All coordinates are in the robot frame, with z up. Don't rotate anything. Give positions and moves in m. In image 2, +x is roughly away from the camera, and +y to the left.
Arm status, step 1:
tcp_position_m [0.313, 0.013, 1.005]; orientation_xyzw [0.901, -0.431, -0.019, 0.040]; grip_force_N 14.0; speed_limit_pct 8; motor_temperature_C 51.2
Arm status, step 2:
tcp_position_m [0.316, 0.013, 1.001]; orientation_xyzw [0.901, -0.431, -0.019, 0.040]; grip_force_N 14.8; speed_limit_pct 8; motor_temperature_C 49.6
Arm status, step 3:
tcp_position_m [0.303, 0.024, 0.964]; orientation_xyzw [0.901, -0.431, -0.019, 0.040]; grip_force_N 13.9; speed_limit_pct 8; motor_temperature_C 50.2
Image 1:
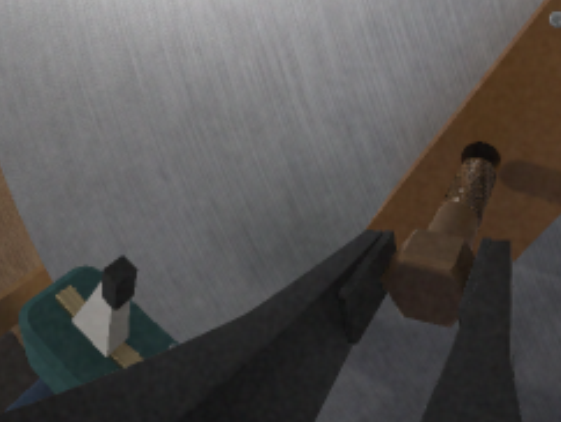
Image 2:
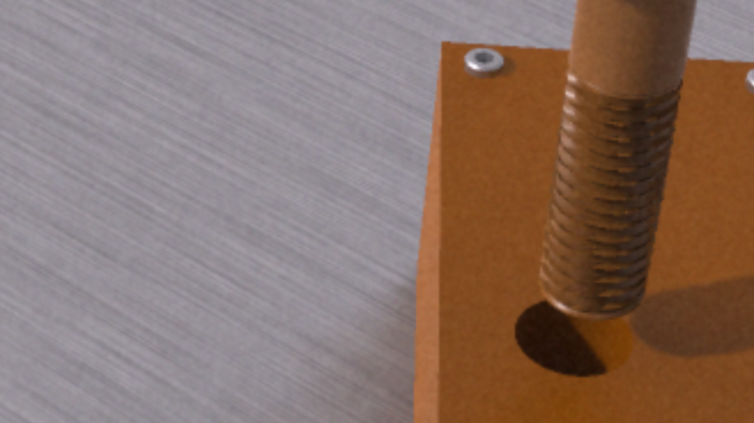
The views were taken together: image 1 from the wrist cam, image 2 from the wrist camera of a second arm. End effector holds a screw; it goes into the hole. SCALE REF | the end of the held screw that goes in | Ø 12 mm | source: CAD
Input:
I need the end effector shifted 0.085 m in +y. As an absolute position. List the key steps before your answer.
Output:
Now at [0.303, 0.024, 0.964]
Move by [0.000, 0.085, 0.000]
x: 0.303 + 0.000 = 0.303
y: 0.024 + 0.085 = 0.109
z: 0.964 + 0.000 = 0.964
Final answer: [0.303, 0.109, 0.964]

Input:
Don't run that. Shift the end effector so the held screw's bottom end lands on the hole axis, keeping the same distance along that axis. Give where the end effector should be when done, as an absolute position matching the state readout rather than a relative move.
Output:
[0.304, 0.025, 0.964]
